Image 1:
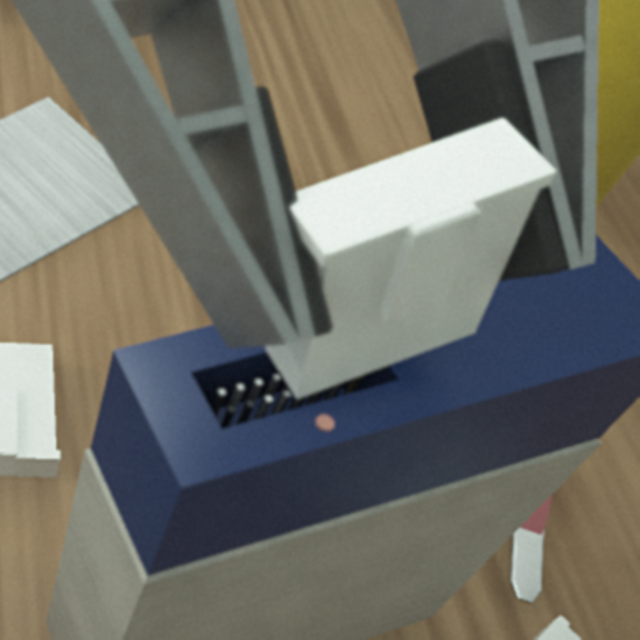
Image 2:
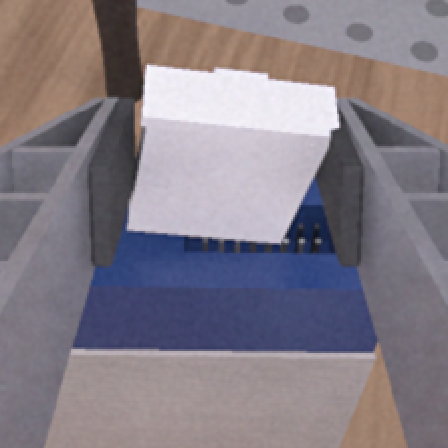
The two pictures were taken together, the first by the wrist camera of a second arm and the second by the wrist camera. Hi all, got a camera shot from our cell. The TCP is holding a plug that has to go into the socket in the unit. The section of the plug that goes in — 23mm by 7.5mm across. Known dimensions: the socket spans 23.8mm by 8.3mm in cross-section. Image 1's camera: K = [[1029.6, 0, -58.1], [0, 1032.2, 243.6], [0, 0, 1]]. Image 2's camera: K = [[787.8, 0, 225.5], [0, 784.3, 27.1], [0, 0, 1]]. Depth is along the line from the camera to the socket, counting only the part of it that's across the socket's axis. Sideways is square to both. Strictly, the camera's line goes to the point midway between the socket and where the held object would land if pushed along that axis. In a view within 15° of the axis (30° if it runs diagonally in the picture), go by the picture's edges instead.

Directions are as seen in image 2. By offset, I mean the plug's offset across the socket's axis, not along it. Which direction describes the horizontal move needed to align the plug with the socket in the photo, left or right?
Right
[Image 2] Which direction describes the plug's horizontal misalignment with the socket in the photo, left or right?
Left
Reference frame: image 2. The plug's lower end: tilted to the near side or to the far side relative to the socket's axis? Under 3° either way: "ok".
ok
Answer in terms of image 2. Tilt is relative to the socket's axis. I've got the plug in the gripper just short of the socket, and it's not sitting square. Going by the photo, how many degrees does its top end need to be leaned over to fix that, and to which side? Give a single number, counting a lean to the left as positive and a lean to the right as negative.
10°
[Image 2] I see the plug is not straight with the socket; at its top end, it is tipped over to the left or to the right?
It is tipped to the right.
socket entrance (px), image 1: [294, 376]
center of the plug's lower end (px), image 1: [368, 342]
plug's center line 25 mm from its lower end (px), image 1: [409, 209]
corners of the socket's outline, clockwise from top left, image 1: [190, 372], [362, 326], [399, 379], [221, 429]
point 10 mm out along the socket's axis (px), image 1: [318, 327]
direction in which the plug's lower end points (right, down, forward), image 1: [0.15, 0.61, 0.78]
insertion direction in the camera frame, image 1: [-0.01, 0.65, 0.76]
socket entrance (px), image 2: [262, 228]
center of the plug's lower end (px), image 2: [204, 215]
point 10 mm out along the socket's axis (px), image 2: [265, 193]
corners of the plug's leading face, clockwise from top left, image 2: [130, 186], [277, 200], [280, 244], [126, 230]
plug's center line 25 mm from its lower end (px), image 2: [236, 119]
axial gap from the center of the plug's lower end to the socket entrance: 4 mm
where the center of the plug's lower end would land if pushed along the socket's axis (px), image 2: [205, 226]
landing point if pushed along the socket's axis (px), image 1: [358, 359]
